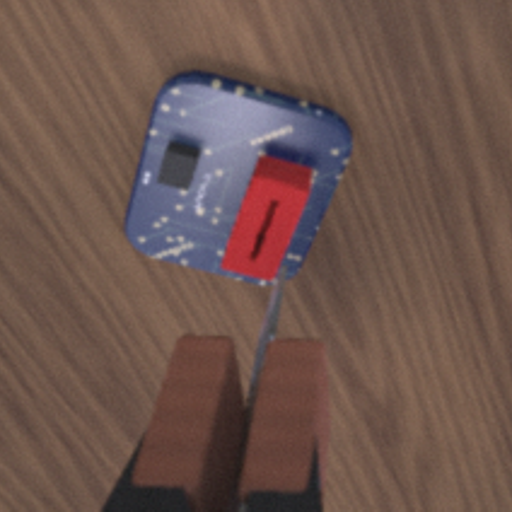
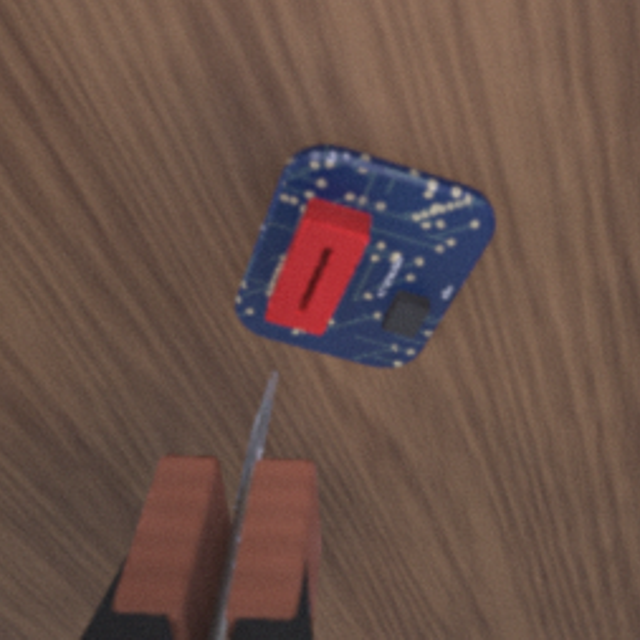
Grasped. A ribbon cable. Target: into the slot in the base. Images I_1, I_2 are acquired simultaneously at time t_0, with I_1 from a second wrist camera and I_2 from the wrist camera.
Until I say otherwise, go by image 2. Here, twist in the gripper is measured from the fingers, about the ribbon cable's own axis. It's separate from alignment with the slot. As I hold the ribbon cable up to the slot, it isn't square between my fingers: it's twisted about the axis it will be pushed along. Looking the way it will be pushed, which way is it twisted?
Clockwise
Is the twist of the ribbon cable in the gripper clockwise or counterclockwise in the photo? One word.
clockwise
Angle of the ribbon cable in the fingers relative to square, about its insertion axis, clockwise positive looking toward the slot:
+17°
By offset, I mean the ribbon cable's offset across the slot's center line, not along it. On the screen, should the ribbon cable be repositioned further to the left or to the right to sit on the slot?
It should be repositioned further to the right.
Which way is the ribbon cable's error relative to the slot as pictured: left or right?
Left
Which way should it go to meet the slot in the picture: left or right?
Right
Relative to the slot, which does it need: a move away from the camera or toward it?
toward
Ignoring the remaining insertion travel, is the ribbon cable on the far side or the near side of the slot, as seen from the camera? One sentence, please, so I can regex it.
It is on the far side.
